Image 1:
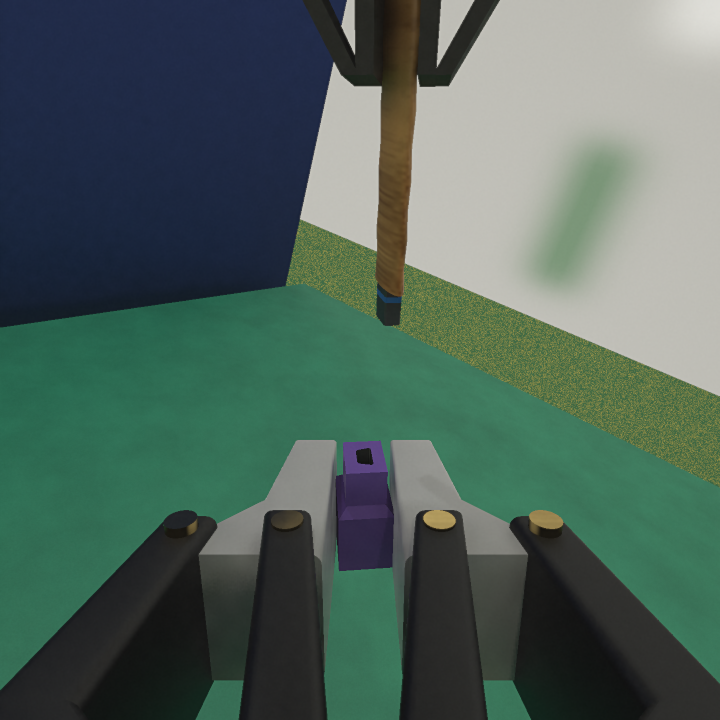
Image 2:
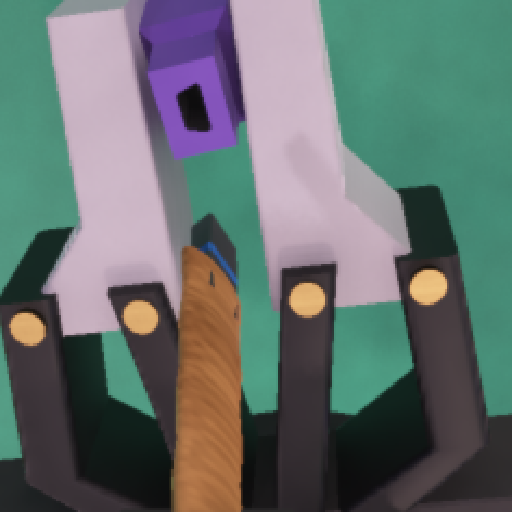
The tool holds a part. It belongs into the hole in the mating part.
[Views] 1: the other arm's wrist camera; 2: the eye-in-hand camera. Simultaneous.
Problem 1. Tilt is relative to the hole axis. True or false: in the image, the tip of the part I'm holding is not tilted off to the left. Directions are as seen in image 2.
False
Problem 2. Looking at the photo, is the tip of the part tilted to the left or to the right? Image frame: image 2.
To the left.
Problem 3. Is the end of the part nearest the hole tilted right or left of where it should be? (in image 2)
left
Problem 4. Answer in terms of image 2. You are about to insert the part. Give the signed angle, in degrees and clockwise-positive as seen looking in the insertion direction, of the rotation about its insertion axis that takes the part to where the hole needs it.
+14°
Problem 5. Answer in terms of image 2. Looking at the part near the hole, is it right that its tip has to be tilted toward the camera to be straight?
No
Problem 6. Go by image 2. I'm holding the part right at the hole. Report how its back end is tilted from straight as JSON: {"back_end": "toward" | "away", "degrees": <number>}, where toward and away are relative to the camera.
{"back_end": "away", "degrees": 9}
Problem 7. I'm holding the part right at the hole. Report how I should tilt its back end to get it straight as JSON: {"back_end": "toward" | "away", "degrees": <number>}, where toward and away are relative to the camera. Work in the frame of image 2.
{"back_end": "toward", "degrees": 9}
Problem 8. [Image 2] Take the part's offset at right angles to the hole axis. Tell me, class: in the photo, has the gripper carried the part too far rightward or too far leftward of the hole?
It has carried it too far rightward.
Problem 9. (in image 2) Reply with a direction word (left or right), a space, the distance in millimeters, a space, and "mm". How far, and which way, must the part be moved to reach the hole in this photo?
left 3.2 mm
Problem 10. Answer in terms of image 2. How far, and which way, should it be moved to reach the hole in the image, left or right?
3.2 mm left
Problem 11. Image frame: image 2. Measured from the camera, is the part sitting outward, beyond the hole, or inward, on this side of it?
Inward
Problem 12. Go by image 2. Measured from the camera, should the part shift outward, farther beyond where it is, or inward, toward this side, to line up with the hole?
Outward
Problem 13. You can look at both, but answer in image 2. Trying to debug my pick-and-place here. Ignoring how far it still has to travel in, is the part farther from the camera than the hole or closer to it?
Closer
